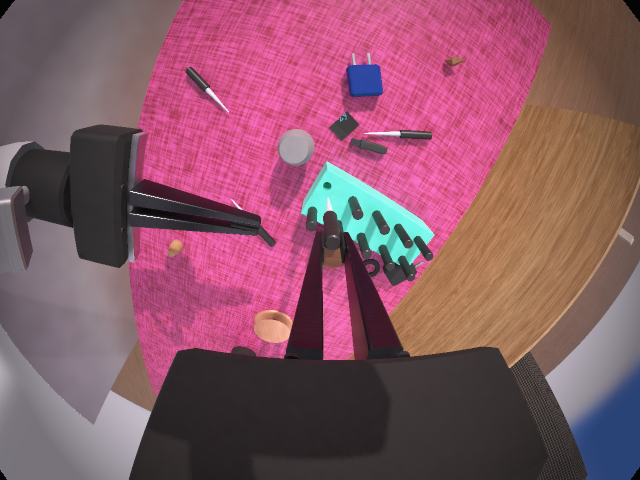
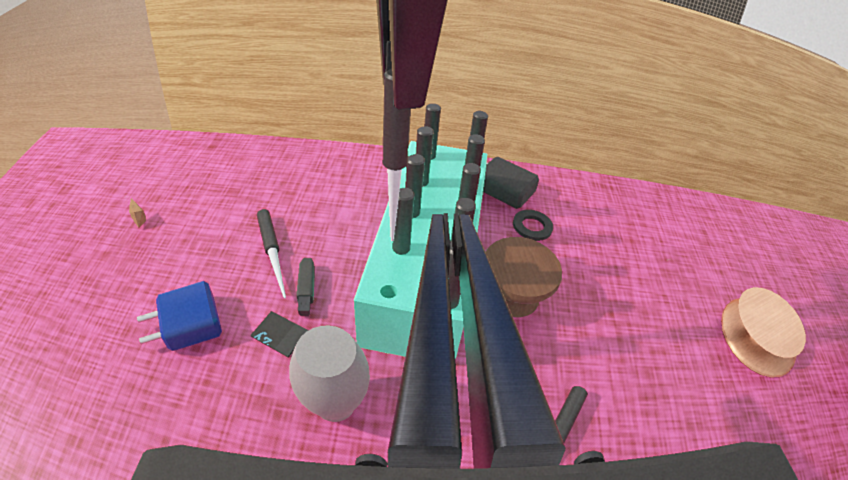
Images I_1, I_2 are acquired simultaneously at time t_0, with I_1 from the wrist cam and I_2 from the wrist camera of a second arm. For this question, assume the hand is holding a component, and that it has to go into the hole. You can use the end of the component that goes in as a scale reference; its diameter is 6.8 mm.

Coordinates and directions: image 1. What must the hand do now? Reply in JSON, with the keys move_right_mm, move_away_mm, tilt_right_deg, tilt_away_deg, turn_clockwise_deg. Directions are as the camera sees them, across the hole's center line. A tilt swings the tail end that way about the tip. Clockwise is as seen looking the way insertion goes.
{"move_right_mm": 0.2, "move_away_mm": -0.9, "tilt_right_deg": 0, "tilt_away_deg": 0, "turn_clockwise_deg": 0}
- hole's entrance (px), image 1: [327, 186]
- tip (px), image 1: [328, 198]
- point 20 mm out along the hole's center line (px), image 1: [327, 191]
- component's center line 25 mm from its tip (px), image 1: [329, 207]
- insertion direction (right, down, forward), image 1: [0.01, -0.49, 0.87]
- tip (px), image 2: [392, 240]
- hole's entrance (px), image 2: [388, 291]
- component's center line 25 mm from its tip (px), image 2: [393, 203]
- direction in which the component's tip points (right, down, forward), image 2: [-0.07, 0.72, 0.70]
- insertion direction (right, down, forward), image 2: [-0.07, 0.71, 0.70]
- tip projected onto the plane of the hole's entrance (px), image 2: [390, 291]
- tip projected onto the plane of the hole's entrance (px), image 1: [327, 186]
